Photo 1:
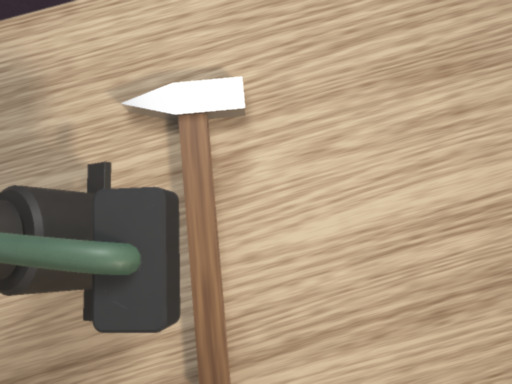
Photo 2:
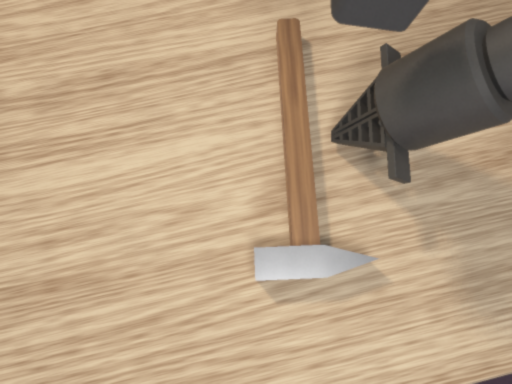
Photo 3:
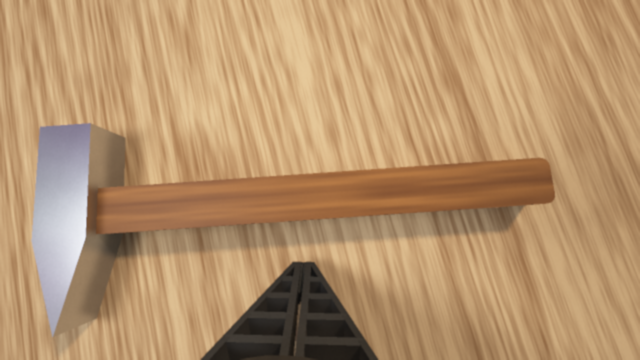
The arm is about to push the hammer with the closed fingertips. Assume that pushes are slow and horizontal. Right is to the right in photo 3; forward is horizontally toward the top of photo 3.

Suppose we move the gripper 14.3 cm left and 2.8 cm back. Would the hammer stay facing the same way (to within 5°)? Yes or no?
No
